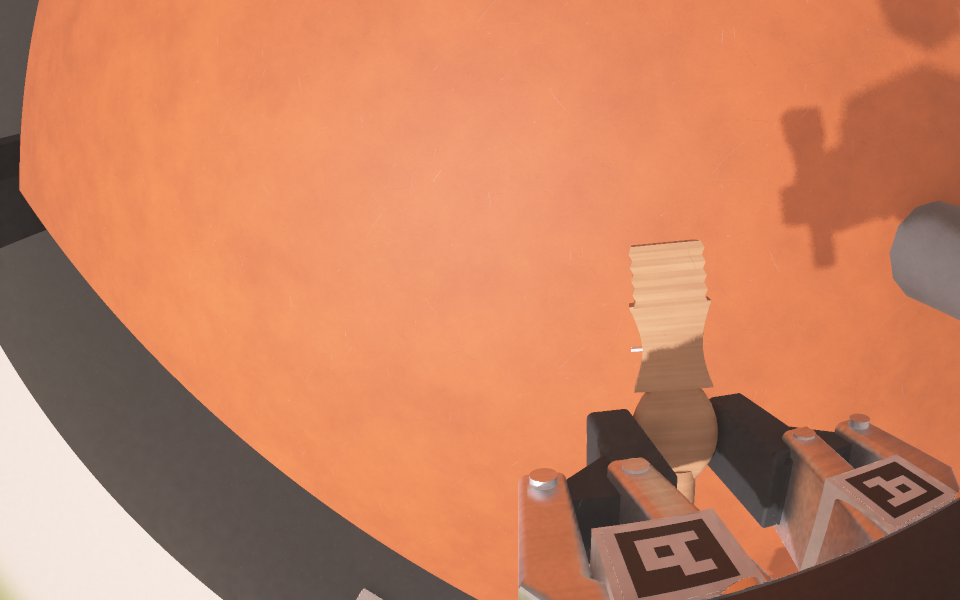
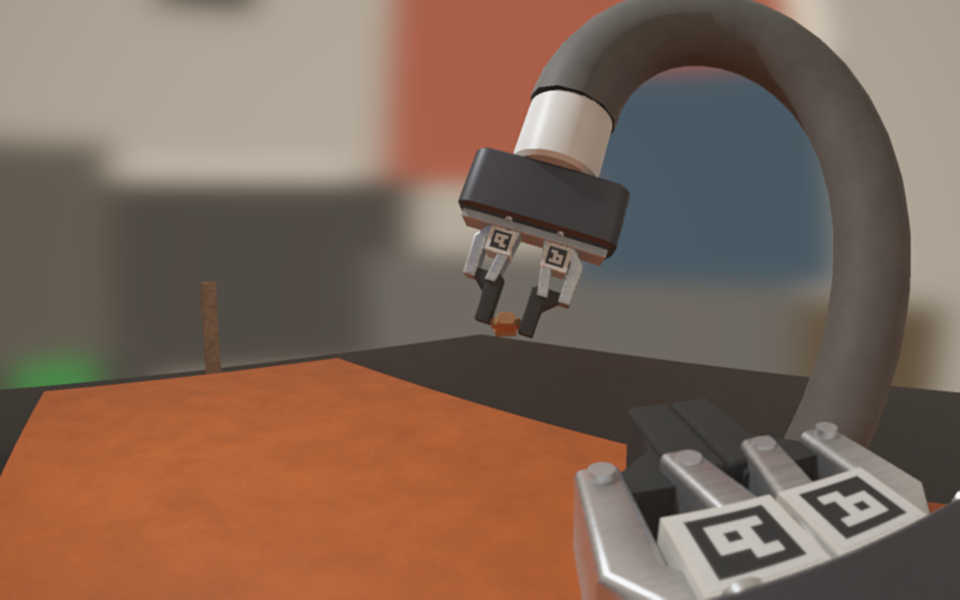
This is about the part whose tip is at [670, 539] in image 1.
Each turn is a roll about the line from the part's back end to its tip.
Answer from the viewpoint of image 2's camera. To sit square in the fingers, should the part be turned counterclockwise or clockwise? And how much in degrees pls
Clockwise, 17.9 degrees
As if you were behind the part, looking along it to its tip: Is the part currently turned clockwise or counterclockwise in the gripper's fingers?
Clockwise
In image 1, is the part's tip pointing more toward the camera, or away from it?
Away
